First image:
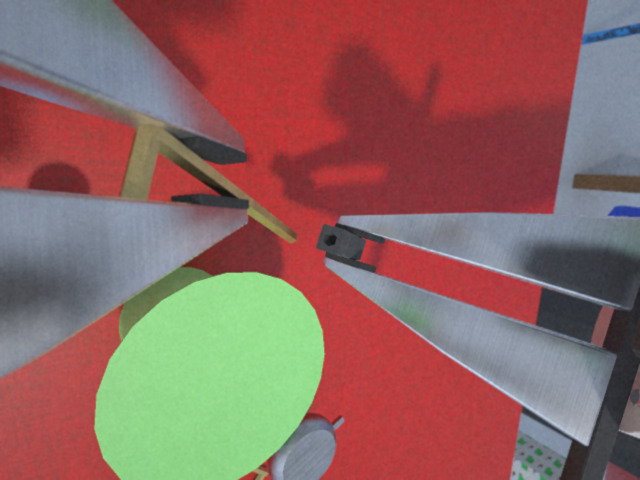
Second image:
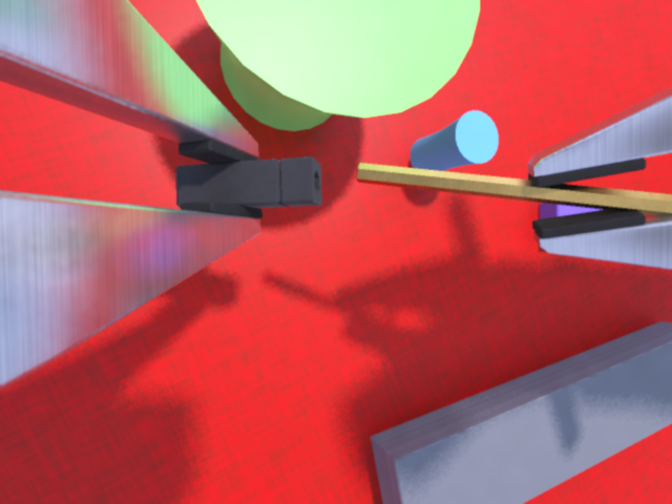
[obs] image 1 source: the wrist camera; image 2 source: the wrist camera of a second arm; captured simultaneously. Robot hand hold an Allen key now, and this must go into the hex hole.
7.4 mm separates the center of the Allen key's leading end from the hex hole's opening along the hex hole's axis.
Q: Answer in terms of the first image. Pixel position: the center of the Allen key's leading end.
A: [292, 237]
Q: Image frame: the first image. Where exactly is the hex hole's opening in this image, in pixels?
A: [330, 239]
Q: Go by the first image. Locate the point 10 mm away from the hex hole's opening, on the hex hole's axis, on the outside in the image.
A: [319, 235]
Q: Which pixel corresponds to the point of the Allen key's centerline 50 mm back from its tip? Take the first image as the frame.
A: [205, 174]
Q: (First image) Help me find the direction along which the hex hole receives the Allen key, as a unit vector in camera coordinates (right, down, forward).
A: [0.36, 0.12, 0.93]
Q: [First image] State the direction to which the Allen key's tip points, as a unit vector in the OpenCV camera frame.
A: [0.30, 0.27, 0.91]
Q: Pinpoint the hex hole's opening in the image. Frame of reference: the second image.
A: [317, 182]
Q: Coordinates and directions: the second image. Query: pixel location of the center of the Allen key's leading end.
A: [357, 172]
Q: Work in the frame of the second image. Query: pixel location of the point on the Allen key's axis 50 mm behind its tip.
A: [592, 197]
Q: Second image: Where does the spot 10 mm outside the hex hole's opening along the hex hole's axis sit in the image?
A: [364, 179]
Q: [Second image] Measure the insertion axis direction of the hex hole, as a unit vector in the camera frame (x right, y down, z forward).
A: [-0.98, 0.02, 0.18]
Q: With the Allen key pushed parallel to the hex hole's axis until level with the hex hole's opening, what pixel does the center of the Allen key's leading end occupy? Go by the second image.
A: [326, 174]
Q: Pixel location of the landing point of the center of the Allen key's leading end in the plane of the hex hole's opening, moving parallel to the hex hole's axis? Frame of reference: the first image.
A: [300, 240]
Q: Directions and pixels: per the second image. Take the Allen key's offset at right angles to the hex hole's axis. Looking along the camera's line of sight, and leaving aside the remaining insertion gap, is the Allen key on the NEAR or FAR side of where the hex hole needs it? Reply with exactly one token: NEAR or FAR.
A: FAR
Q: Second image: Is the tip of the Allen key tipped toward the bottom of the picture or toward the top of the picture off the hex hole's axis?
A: Up
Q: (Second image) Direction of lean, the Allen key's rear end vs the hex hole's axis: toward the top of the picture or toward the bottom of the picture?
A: Down
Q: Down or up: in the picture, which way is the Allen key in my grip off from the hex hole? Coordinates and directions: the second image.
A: up
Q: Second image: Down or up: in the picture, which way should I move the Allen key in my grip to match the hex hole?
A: down
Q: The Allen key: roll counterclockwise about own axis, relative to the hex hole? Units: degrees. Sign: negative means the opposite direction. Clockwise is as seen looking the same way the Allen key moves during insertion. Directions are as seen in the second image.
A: 16
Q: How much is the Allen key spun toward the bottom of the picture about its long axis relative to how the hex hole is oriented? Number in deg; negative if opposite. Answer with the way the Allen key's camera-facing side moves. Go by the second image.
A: 16
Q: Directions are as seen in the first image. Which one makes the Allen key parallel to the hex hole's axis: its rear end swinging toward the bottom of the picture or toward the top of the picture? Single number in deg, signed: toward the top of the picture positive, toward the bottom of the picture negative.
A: -9
